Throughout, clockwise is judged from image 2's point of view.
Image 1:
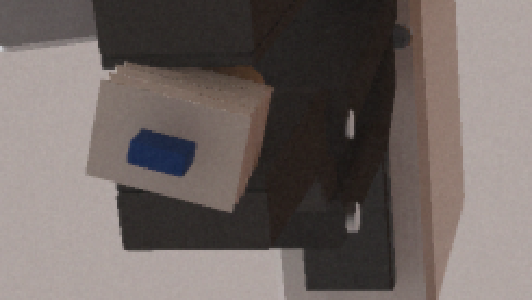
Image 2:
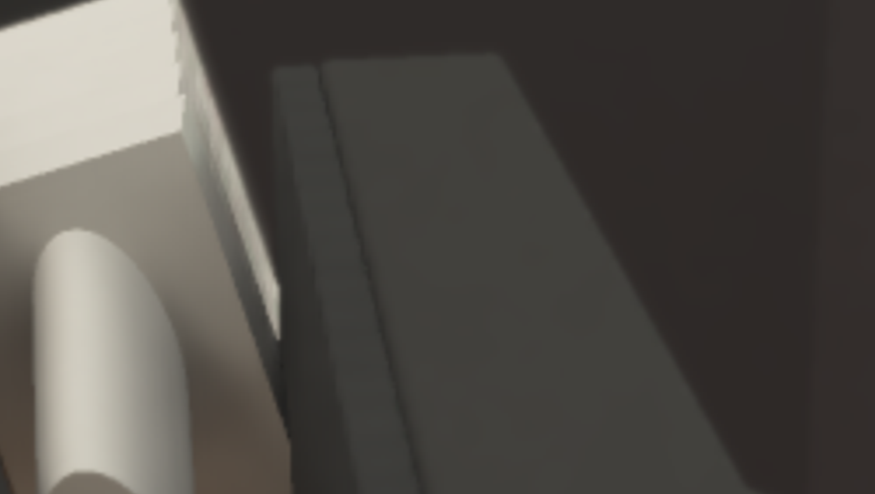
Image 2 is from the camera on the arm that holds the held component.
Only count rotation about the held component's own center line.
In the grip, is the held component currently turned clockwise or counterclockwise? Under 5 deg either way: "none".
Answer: counterclockwise

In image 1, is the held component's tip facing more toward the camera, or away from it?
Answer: toward
